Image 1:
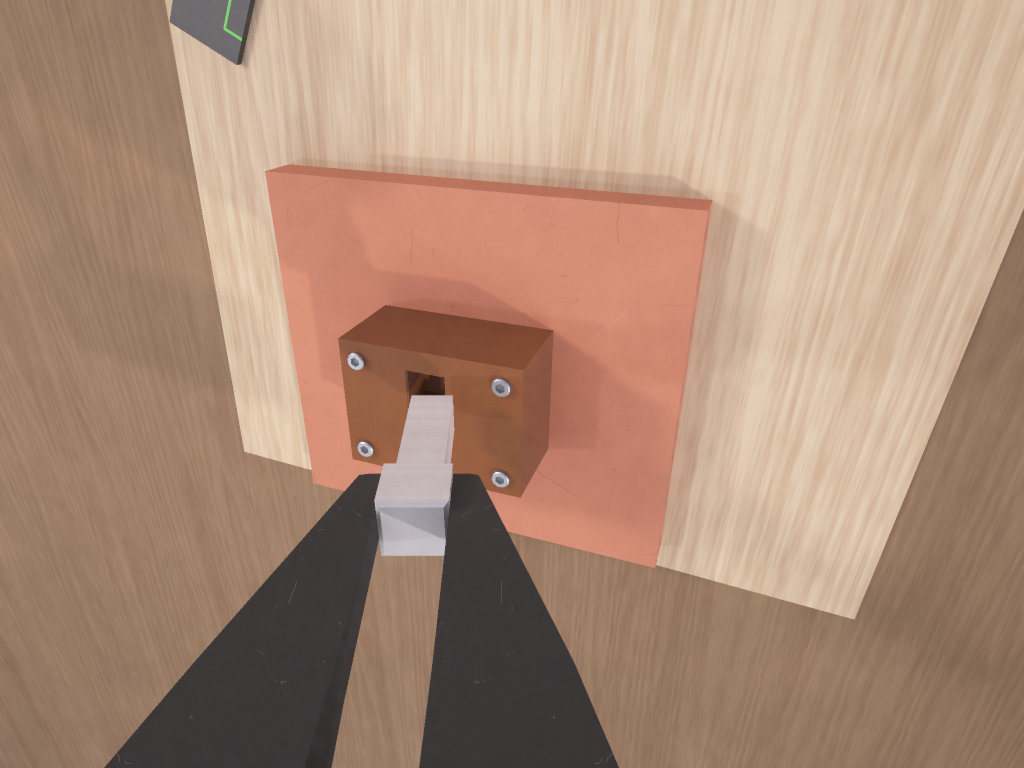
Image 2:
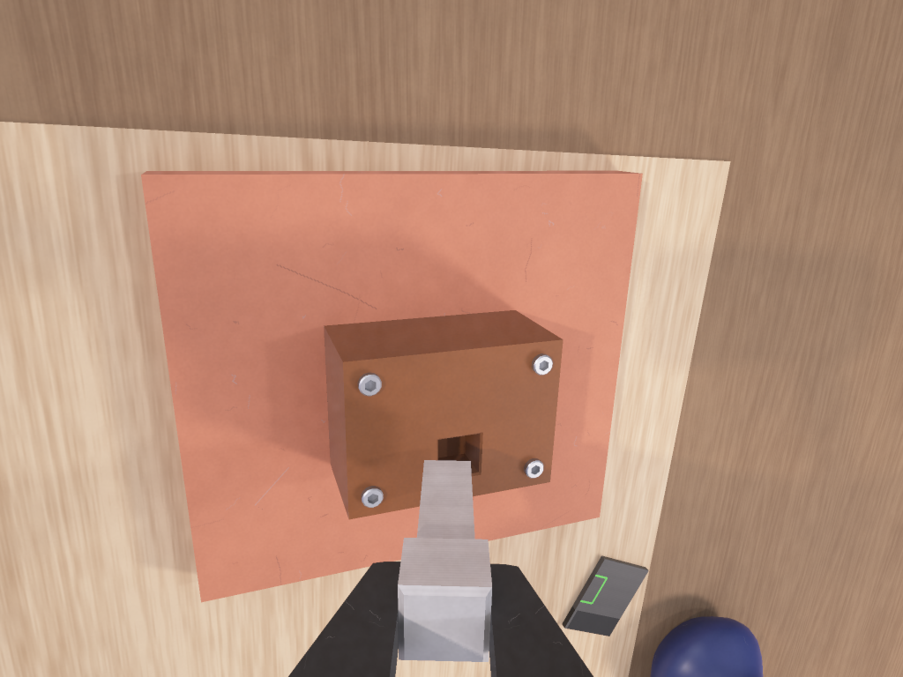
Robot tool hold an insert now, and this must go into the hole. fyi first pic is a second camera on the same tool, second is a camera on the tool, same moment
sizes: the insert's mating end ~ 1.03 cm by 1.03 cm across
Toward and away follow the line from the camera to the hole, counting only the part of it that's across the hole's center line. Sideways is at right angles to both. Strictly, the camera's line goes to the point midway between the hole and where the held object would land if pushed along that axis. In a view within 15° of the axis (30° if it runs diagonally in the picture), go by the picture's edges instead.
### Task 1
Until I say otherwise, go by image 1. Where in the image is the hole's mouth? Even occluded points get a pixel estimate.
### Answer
(426, 392)
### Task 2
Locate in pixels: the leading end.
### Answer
(433, 412)
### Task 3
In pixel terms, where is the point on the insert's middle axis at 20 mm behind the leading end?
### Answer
(425, 459)
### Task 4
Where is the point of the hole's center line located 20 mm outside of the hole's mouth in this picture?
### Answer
(389, 430)
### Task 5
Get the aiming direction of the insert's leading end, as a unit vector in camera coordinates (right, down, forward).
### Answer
[0.00, -0.51, 0.86]
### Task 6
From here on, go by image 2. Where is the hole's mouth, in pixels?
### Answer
(459, 457)
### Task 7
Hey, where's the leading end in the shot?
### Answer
(447, 481)
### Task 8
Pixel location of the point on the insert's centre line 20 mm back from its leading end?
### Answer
(445, 535)
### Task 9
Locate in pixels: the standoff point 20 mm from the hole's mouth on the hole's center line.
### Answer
(493, 503)
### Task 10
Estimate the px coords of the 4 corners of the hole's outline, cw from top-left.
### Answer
(438, 440), (481, 434), (479, 473), (437, 480)
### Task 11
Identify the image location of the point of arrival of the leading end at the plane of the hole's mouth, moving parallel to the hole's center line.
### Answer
(434, 461)
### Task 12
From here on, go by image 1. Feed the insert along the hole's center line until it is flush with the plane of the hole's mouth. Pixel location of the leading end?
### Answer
(447, 396)
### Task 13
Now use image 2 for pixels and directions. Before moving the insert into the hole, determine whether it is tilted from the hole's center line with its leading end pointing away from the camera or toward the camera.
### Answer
away
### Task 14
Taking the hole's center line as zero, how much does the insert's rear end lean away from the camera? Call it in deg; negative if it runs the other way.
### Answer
-12
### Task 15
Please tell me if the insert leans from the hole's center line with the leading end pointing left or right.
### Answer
right
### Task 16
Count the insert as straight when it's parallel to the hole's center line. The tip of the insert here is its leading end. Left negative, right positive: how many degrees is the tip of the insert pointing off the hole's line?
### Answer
16°
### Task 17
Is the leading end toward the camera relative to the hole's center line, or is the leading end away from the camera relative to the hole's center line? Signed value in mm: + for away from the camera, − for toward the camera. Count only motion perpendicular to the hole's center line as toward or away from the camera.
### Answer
-3.2
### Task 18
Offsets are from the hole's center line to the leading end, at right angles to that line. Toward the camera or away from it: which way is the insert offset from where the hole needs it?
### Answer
Toward
